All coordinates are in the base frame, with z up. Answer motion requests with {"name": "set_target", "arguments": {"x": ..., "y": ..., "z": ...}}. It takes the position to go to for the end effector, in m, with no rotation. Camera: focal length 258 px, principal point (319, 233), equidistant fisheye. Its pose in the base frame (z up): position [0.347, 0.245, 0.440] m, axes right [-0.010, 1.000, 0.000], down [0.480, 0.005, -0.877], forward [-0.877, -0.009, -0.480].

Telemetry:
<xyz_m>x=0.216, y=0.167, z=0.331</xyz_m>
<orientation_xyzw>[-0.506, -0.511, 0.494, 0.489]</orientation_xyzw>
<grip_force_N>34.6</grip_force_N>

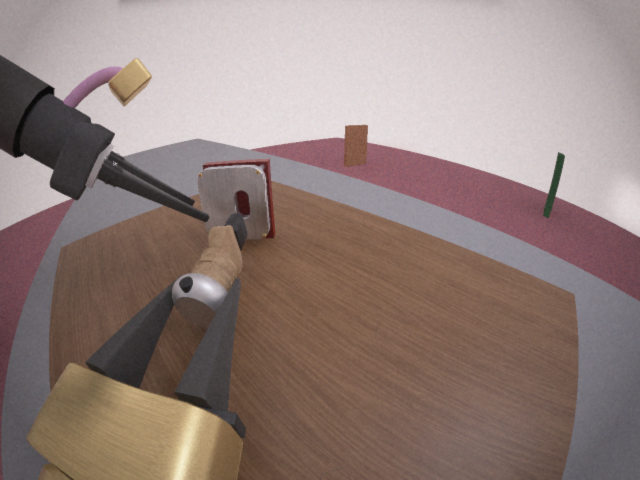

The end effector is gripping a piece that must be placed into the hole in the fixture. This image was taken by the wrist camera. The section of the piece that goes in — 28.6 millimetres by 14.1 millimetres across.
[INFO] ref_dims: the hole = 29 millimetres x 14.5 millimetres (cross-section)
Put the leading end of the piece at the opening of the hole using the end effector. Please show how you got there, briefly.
Now at x=0.216, y=0.167, z=0.331
Move by x=-0.028, y=-0.004, z=0.009
x: 0.216 - 0.028 = 0.188
y: 0.167 - 0.004 = 0.163
z: 0.331 + 0.009 = 0.340
Answer: {"name": "set_target", "arguments": {"x": 0.188, "y": 0.163, "z": 0.340}}

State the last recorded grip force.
34.6 N
